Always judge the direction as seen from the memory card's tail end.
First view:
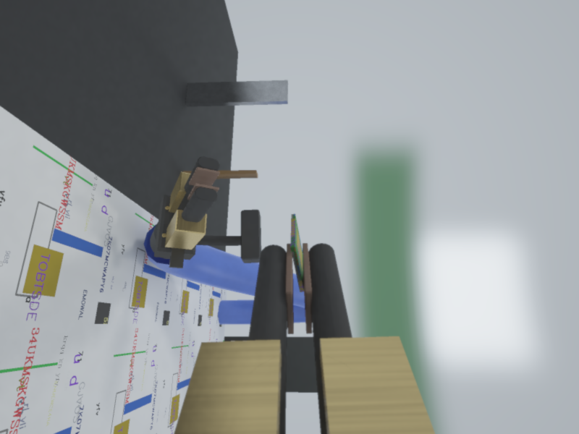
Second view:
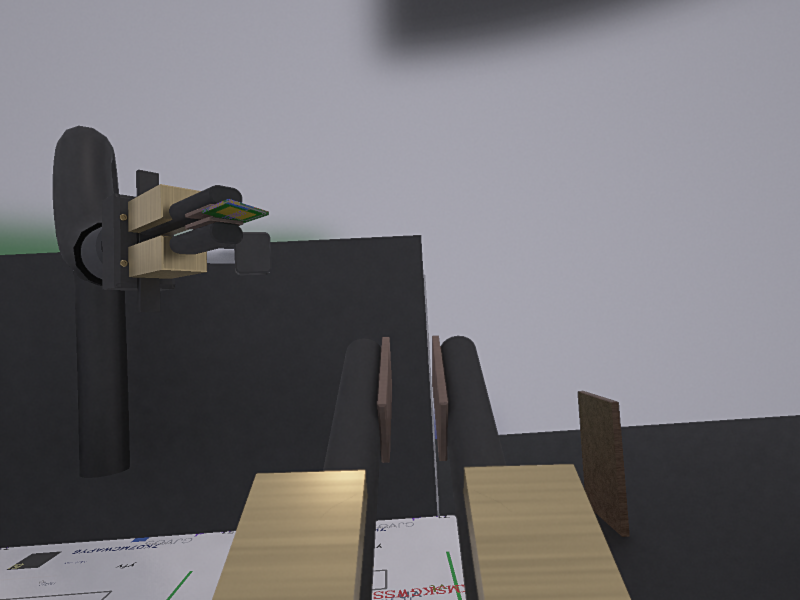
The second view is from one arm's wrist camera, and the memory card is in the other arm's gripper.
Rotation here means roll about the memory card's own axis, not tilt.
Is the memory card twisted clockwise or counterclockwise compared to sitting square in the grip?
Counterclockwise
